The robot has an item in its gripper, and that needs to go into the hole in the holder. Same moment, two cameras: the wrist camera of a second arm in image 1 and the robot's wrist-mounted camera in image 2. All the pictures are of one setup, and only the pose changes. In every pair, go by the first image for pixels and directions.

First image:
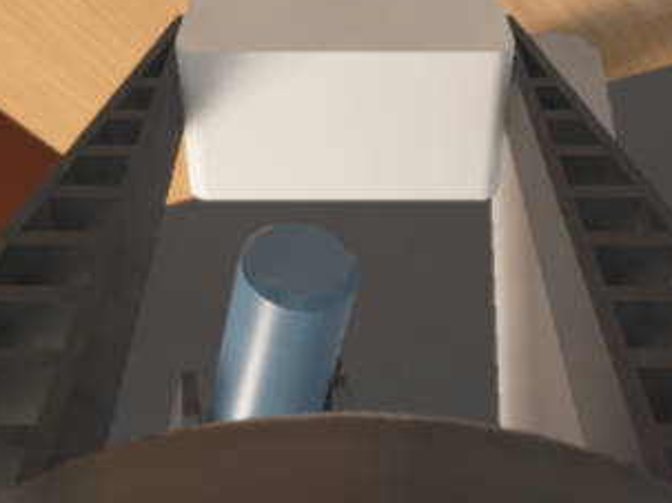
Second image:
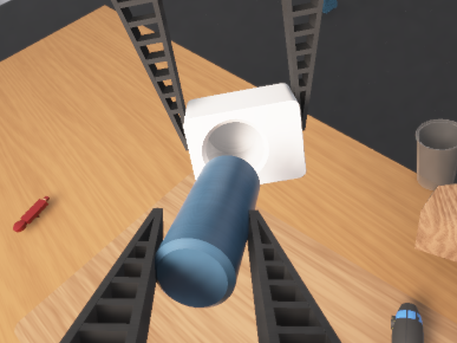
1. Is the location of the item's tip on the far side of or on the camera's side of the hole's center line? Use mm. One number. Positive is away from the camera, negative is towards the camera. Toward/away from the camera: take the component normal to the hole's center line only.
-0.7
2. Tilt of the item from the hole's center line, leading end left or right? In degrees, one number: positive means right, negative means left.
12
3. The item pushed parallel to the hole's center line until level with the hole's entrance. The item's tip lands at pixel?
(298, 133)

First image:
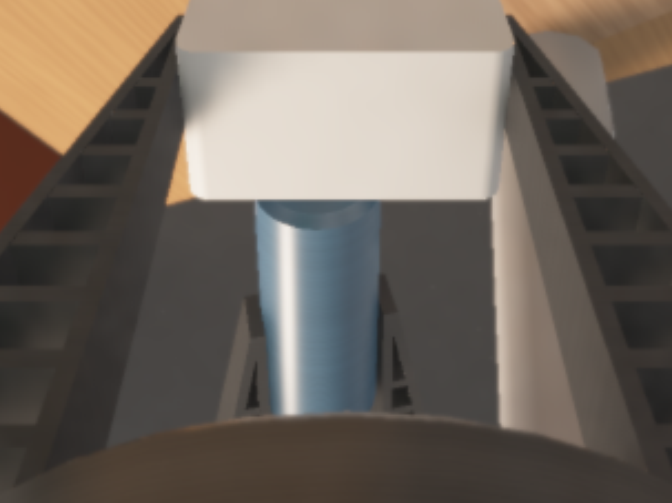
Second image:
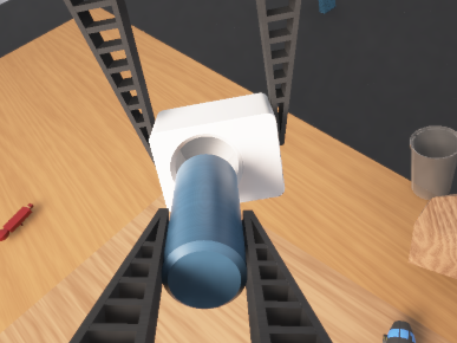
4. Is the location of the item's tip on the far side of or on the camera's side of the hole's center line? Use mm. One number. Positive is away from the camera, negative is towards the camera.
0.0
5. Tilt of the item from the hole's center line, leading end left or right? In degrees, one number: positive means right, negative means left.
0
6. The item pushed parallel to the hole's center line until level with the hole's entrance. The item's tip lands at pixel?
(316, 130)

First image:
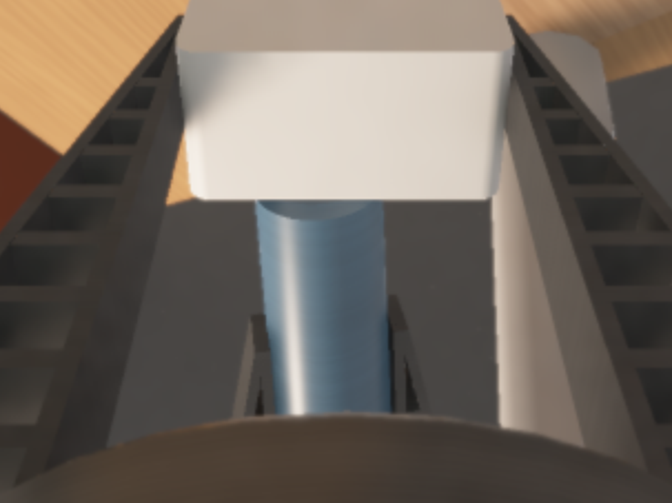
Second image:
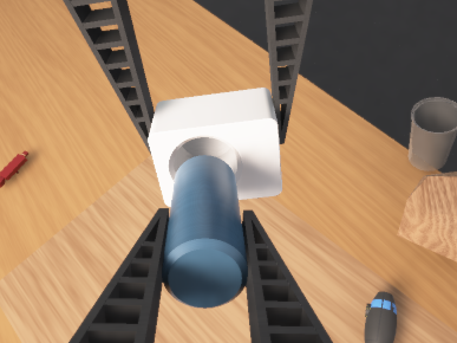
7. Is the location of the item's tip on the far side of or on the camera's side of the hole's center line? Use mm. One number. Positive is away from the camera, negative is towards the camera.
-0.3
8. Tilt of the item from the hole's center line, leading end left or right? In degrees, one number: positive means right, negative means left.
-2
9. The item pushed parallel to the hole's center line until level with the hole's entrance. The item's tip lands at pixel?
(317, 131)

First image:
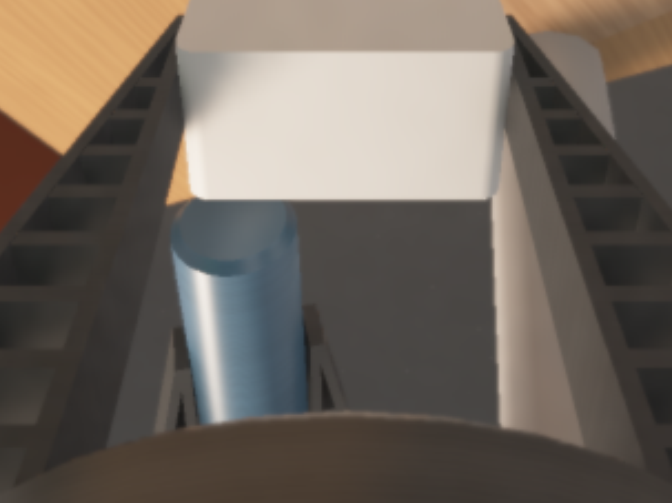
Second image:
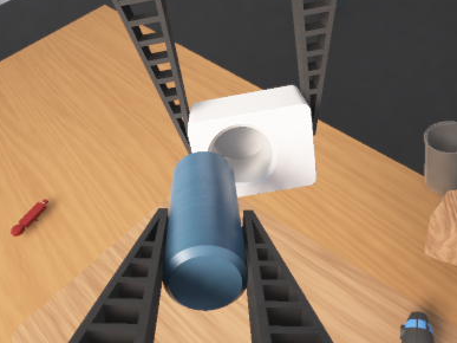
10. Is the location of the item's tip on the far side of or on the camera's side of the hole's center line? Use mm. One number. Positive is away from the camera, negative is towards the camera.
-1.4
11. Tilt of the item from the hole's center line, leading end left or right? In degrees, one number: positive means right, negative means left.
-1
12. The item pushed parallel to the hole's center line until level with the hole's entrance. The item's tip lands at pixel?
(227, 140)
